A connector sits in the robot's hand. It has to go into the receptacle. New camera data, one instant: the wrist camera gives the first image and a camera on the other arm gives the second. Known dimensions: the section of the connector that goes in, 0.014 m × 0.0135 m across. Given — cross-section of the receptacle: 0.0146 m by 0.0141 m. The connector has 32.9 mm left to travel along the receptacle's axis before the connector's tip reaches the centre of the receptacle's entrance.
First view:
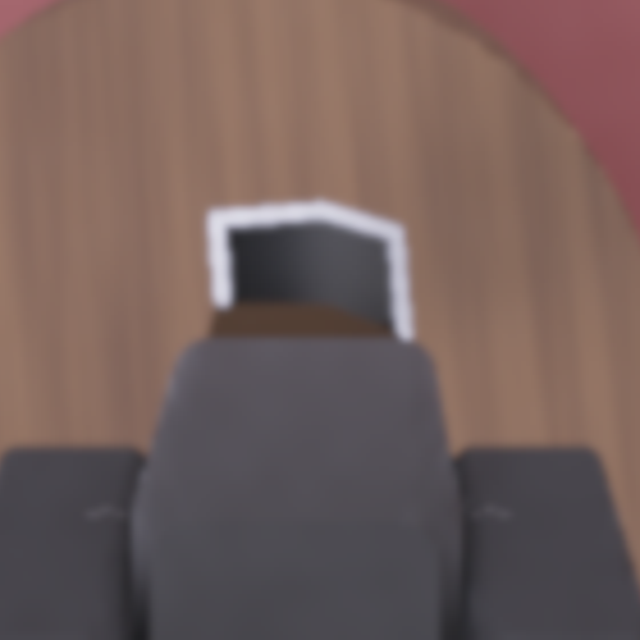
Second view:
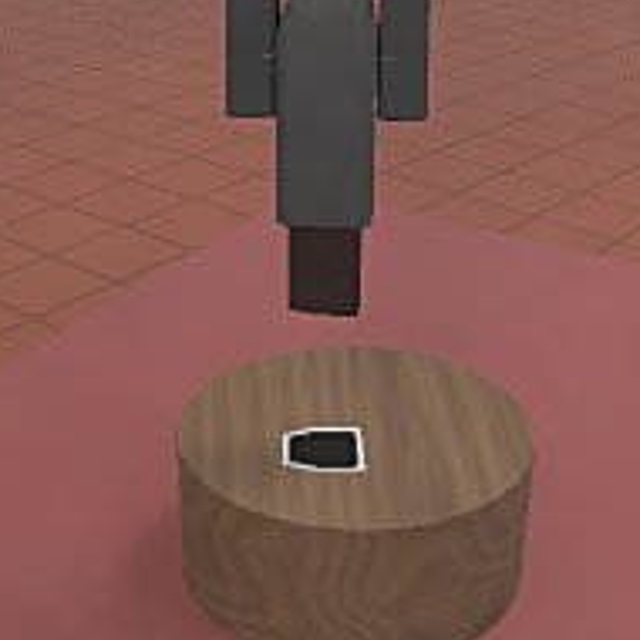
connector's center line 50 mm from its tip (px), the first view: (297, 605)
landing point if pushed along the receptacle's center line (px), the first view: (312, 313)
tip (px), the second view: (324, 300)
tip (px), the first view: (308, 401)
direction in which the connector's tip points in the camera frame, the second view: [-0.02, 0.86, 0.51]
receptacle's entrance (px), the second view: (322, 448)

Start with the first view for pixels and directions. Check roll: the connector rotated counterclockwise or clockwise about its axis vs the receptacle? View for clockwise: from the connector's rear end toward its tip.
clockwise
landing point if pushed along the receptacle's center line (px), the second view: (322, 447)
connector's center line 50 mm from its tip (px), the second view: (328, 46)
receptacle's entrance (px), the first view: (312, 305)
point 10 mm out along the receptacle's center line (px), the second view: (323, 406)
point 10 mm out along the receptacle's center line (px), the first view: (311, 328)

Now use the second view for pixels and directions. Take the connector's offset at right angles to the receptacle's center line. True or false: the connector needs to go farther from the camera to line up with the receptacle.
False

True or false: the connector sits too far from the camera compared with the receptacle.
True
